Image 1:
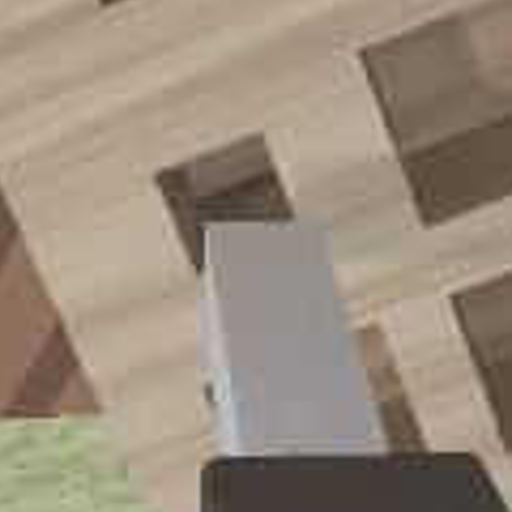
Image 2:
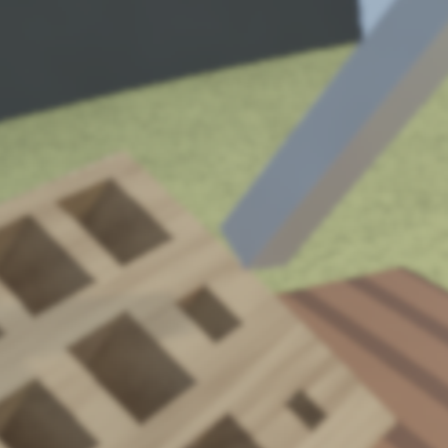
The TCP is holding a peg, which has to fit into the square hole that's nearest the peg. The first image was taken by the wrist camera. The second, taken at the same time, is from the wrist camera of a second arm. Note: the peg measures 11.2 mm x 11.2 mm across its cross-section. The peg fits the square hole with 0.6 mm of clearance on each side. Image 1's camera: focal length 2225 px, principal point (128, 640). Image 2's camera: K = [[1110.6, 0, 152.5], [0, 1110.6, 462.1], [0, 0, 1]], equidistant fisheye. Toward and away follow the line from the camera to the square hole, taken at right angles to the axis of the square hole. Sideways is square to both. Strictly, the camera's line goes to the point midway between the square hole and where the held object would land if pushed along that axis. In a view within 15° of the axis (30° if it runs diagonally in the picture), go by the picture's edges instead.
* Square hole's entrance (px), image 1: (228, 205)
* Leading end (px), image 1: (260, 275)
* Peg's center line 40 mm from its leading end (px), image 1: (293, 425)
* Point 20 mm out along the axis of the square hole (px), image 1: (231, 269)
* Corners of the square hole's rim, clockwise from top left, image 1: (153, 175), (261, 132), (302, 235), (196, 276)
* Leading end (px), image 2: (252, 247)
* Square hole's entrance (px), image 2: (210, 312)
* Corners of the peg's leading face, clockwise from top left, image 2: (218, 227), (259, 225), (285, 267), (244, 270)
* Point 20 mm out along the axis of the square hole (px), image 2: (259, 252)
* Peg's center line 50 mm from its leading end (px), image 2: (394, 71)
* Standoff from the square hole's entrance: 21.5 mm
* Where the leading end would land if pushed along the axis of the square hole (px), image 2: (199, 313)
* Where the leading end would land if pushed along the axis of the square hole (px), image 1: (255, 206)
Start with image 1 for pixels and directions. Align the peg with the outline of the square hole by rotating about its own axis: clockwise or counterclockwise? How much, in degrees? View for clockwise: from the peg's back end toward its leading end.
Counterclockwise, 22°
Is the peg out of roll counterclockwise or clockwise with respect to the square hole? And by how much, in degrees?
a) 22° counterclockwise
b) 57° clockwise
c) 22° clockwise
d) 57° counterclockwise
c
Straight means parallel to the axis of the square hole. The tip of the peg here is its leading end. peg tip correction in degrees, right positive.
3
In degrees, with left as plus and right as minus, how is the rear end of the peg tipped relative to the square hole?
-3°
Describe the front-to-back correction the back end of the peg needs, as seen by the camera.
Leaning away from the camera
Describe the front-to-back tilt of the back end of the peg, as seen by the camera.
Leaning toward the camera
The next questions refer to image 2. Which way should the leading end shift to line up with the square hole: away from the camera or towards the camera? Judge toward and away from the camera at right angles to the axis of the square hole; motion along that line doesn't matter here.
Away
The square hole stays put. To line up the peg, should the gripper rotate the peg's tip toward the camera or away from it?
Rotate the tip 3° toward the camera.
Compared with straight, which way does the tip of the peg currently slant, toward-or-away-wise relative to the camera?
Away from the camera
